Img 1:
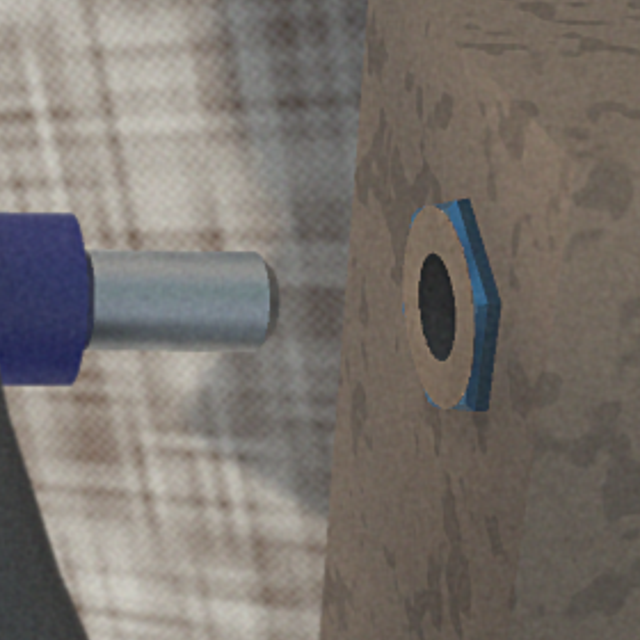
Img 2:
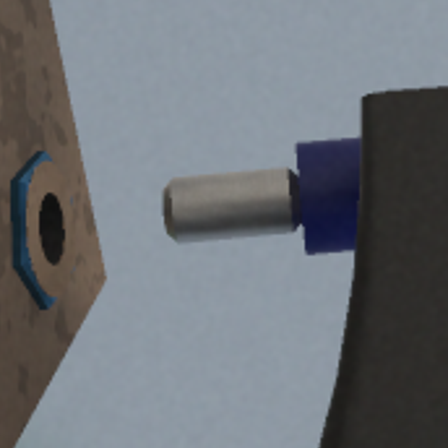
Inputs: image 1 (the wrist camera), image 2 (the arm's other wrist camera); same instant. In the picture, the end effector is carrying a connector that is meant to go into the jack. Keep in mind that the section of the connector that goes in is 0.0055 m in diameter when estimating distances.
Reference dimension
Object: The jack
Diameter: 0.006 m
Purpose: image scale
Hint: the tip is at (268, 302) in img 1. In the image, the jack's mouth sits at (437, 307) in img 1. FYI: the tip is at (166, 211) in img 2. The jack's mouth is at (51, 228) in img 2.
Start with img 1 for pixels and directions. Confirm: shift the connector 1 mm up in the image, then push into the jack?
Not yet. That move goes the wrong way. Swing the connector's tail end 5° down in the image and 5° farther from the camera, pivoting on its tip. Move the connector 1 mm down in the image. Then slide it straight in.
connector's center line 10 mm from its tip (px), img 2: (288, 200)
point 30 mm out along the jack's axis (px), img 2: (419, 201)
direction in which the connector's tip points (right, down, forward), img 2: [-0.99, 0.09, -0.11]
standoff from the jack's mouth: 9 mm
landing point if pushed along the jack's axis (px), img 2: (54, 220)
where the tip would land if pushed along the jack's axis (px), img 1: (436, 289)
